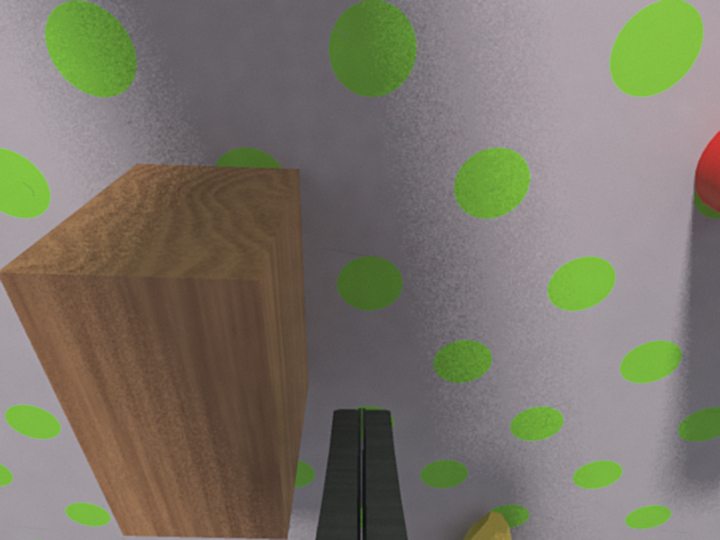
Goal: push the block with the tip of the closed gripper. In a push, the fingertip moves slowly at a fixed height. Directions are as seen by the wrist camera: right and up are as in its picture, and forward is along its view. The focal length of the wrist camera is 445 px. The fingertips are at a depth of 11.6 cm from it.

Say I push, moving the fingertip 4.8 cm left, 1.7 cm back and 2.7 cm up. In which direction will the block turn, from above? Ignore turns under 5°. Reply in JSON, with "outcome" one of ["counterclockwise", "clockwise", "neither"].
{"outcome": "counterclockwise"}

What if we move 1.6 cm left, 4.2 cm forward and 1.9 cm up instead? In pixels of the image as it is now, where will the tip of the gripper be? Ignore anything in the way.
[317, 324]

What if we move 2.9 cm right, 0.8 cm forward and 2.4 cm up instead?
[468, 319]

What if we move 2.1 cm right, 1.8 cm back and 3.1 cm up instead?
[456, 301]

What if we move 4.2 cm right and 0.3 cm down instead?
[523, 428]

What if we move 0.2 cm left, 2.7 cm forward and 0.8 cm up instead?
[356, 362]

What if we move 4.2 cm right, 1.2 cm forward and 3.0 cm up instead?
[509, 299]

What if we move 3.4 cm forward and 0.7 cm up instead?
[361, 360]
